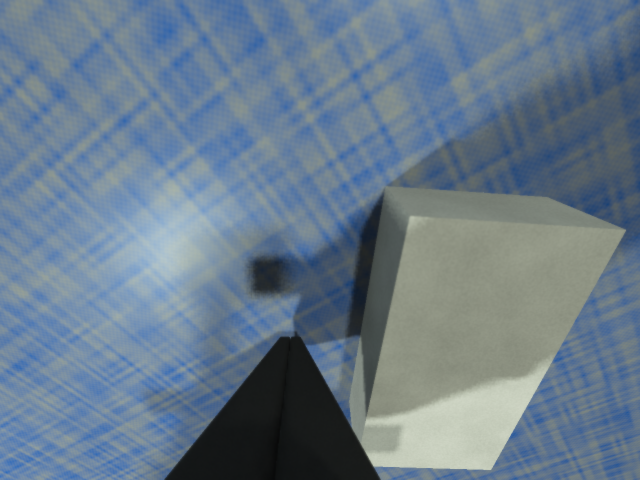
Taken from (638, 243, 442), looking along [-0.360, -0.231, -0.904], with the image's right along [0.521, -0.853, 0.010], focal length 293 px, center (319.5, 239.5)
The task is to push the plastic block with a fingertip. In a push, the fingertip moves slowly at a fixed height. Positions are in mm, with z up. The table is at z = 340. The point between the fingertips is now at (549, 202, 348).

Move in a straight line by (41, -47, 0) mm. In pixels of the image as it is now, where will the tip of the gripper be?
(435, 330)

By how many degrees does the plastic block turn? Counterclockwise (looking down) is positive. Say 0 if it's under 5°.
0

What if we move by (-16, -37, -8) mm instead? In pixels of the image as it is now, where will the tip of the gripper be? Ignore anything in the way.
(341, 387)

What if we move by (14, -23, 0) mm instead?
(354, 350)

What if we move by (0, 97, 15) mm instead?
(12, 267)

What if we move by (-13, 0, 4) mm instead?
(275, 375)
